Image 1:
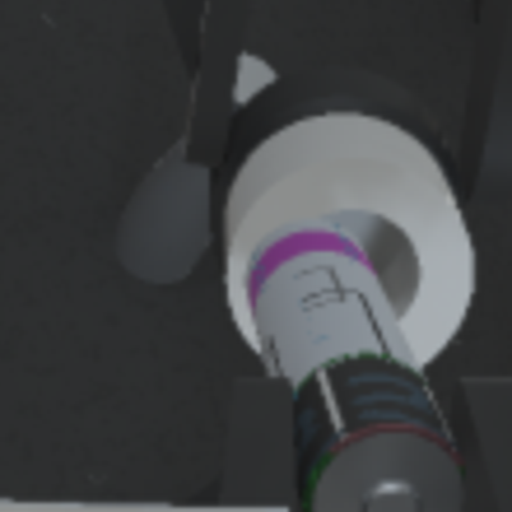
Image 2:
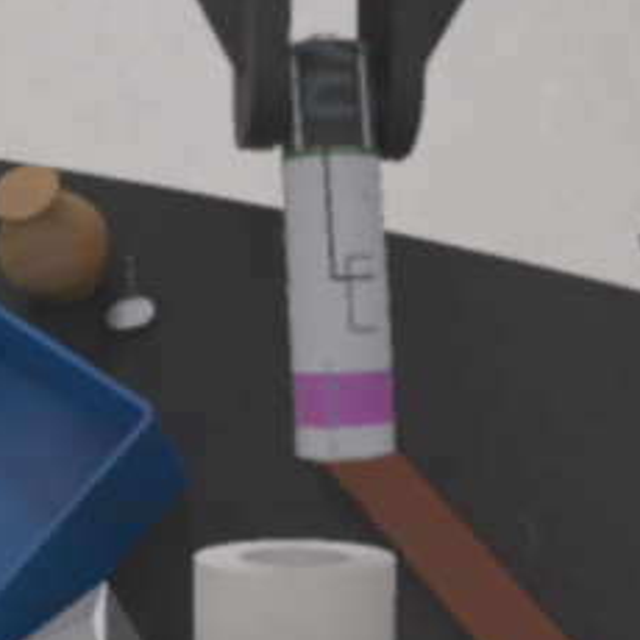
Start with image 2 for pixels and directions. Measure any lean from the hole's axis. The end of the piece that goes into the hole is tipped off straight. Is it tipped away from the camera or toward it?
away

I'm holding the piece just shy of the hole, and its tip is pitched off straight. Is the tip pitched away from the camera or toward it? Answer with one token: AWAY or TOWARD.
AWAY

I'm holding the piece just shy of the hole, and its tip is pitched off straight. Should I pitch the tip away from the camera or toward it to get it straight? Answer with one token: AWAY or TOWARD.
TOWARD

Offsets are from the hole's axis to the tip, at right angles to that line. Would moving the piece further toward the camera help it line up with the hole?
No

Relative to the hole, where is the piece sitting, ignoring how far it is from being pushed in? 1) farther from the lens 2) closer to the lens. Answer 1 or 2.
2

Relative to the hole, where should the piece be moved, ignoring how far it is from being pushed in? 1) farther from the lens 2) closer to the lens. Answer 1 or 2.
1

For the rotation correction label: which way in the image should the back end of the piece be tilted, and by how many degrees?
Right, 3.0°

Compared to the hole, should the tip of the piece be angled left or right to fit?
Left.

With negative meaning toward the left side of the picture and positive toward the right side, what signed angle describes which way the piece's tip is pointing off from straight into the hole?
+3.0°

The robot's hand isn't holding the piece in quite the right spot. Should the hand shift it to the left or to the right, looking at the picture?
It should shift it to the left.

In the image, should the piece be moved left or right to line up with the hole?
Left
